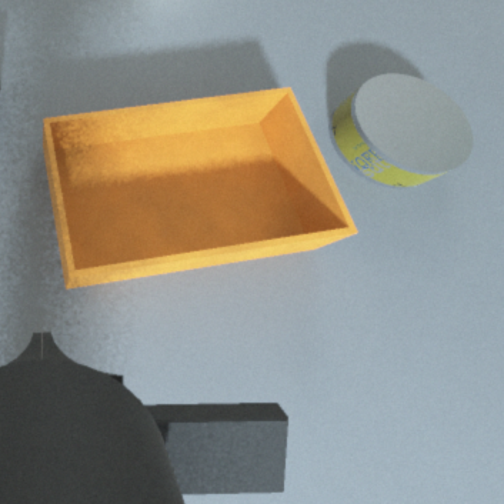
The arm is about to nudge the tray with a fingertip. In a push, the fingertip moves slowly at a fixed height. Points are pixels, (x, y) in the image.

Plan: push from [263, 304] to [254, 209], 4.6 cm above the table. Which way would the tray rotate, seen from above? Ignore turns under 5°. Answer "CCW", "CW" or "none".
CCW
